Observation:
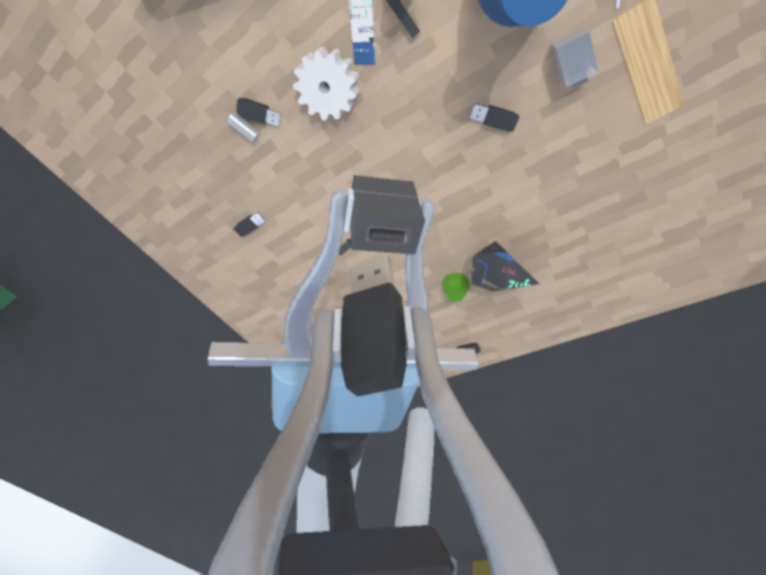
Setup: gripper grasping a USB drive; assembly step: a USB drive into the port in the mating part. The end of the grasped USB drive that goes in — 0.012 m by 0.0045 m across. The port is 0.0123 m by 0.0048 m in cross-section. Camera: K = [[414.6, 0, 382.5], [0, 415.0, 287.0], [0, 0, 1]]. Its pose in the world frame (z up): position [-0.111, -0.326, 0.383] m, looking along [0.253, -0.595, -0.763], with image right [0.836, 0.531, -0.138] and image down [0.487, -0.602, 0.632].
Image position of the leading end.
x=372, y=263
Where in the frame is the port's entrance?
x=388, y=235
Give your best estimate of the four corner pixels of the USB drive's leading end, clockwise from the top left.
x=351, y=265, x=387, y=253, x=393, y=262, x=357, y=273
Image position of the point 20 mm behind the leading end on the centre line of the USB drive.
x=373, y=319
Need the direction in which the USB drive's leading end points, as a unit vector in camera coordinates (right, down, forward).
[-0.03, -0.80, 0.61]
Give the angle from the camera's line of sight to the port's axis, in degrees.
38°
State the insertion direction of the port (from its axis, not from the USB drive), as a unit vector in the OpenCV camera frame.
[-0.10, -0.69, 0.71]
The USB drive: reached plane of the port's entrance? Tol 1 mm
no
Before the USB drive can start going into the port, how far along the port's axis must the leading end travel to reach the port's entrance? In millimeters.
8 mm
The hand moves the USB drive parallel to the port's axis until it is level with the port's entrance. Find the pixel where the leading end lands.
x=369, y=246
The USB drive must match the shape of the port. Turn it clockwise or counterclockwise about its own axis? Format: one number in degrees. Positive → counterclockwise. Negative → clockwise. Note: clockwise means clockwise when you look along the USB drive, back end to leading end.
-35
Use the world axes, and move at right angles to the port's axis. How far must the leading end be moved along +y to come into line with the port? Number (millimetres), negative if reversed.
+6
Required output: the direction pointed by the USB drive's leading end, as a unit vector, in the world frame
[-0.26, 0.10, -0.96]
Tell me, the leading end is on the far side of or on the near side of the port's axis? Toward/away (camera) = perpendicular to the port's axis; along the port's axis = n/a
far side
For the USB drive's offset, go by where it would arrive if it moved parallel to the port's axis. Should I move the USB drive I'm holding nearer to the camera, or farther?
I should move it nearer.
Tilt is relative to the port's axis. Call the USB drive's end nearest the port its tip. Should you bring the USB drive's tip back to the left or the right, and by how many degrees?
The left, 5°
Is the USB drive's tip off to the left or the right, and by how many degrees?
The right, 5°
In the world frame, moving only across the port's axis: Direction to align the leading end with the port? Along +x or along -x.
+x
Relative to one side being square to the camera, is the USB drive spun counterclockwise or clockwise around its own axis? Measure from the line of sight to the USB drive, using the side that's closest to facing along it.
counterclockwise
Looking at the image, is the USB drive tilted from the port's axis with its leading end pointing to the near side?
yes
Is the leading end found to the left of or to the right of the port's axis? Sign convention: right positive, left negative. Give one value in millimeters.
-6
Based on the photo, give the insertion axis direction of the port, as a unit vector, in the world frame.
[-0.25, -0.06, -0.97]
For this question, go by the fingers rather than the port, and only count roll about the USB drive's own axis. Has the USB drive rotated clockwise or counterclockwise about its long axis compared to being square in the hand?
counterclockwise
